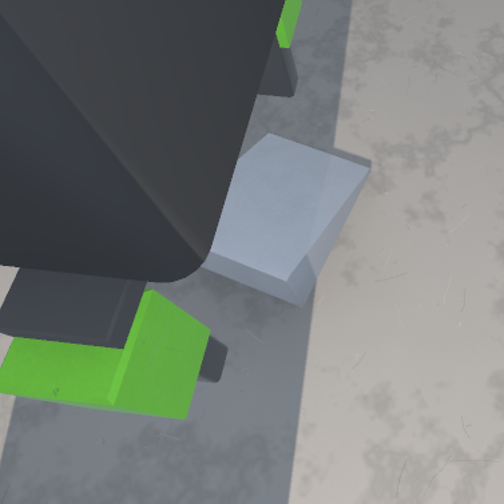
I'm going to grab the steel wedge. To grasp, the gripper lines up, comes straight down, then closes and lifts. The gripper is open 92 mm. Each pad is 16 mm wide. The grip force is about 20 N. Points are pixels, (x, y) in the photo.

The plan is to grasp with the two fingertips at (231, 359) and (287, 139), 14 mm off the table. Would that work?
No
